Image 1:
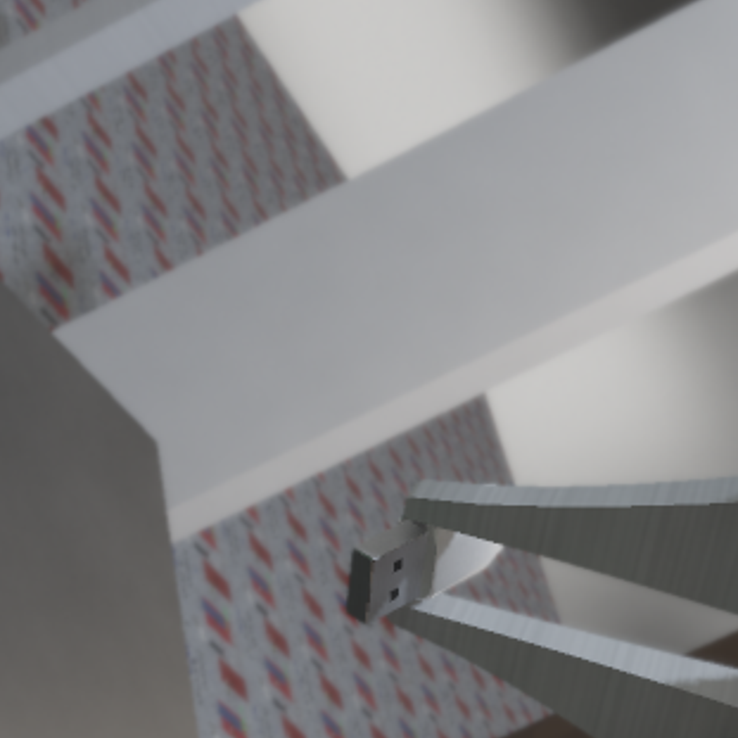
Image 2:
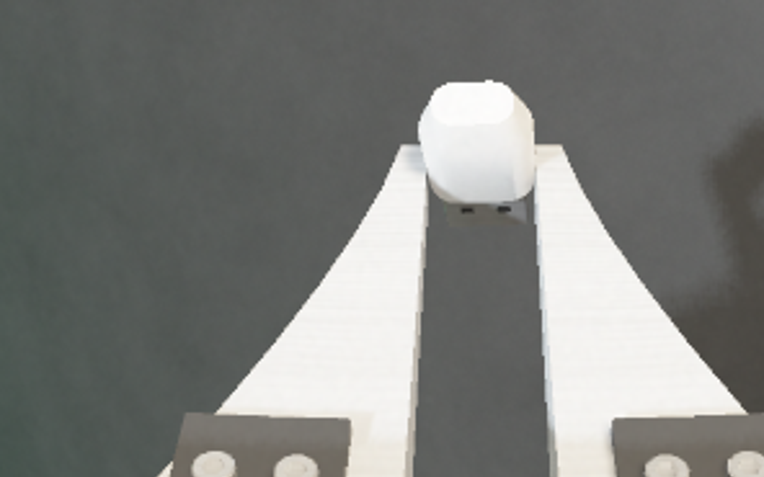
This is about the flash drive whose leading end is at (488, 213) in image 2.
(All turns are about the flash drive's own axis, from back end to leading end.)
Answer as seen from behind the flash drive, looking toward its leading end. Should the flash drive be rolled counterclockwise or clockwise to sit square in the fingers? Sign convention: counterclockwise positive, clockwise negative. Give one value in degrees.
0
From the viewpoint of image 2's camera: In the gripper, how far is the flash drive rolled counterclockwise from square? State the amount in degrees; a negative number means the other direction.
0
